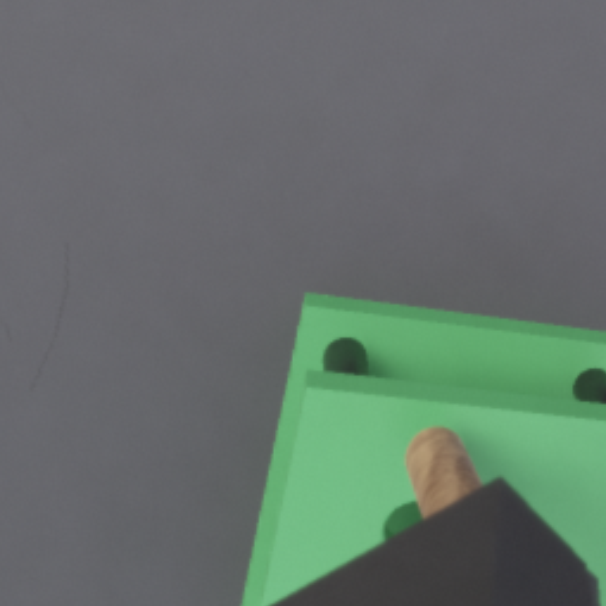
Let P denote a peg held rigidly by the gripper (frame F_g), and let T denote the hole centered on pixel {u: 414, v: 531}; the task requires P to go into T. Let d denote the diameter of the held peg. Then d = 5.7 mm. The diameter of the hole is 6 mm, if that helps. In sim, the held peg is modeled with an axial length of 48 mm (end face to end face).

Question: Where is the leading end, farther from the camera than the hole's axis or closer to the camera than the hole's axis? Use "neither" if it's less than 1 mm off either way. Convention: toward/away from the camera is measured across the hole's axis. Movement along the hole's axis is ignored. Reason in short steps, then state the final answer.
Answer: Leading end at [435, 457], hole at [414, 531]
Gap along the axis ≈ 3.3 mm
Pushed straight in, it lands at [431, 438]
Its miss has a component of 86.1 px closer to the camera
Scale that way ≈ 9.42 px/mm
Offset = 86.1 / 9.42 = 9.1 mm
Final answer: Closer
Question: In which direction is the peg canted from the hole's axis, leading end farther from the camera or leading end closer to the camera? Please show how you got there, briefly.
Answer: Leading end at [435, 457]
10 mm back along its center line: [453, 503]
If it were straight, that would be at [449, 521]
The difference has a component of 15.4 px closer to the camera
At about 10.73 px/mm, that's 15.4 / 10.73 = 1.4 mm
Its rear end leans asin(1.4 / 10) = 8° that way, so its leading end points farther from the camera
Final answer: Farther
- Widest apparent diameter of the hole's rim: 62 px
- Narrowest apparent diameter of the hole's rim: 54 px
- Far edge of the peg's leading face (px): [441, 486]
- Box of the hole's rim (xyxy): [384, 503, 444, 560]
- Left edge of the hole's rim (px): [384, 539]
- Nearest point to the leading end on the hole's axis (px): [418, 553]
